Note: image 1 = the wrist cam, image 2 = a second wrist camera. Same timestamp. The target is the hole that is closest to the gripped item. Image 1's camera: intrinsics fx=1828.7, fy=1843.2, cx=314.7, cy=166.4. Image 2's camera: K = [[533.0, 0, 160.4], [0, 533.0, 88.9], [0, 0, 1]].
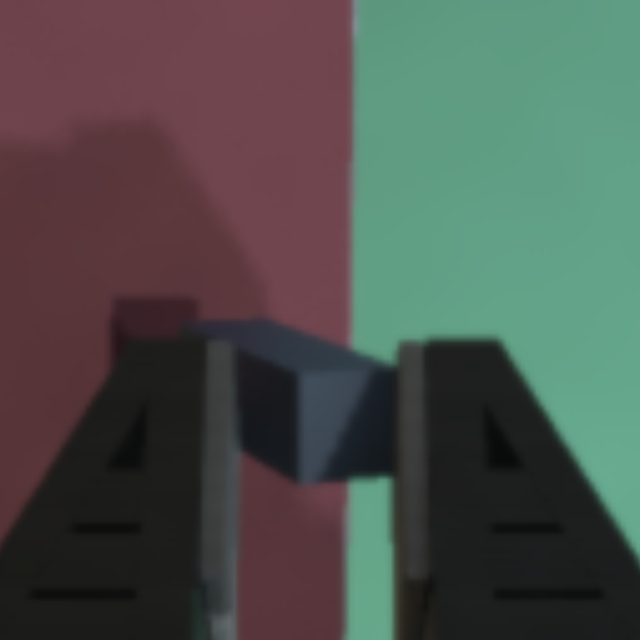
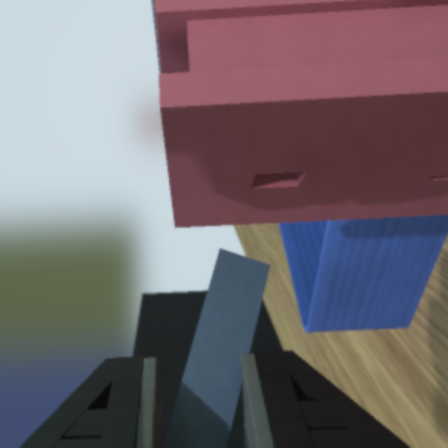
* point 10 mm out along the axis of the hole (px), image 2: (287, 249)
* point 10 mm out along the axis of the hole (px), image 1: (141, 362)
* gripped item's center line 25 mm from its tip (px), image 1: (345, 423)
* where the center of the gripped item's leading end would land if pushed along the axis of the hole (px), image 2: (234, 182)
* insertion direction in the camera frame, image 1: [0.00, -0.05, 1.00]
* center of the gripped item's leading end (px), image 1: (223, 366)
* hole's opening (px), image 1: (153, 342)
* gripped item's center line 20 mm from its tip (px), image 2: (201, 417)
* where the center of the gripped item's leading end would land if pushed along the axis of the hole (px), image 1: (229, 344)
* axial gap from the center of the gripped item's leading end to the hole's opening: 11.2 mm
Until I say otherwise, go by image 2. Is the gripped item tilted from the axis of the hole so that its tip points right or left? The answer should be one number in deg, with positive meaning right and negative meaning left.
21
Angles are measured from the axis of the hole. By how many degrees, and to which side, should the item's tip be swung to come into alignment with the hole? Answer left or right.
21 degrees, left
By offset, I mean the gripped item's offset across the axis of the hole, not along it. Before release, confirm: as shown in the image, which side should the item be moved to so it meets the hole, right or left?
Right
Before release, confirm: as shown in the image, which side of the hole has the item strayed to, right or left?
Left
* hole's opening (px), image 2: (277, 180)
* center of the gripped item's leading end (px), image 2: (243, 260)
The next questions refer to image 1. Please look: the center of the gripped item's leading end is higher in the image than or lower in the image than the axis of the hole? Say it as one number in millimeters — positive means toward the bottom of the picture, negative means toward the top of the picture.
0.1
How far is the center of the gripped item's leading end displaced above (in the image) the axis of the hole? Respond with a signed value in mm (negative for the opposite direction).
-0.1
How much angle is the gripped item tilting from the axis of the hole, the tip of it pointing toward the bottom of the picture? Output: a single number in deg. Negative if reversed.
0
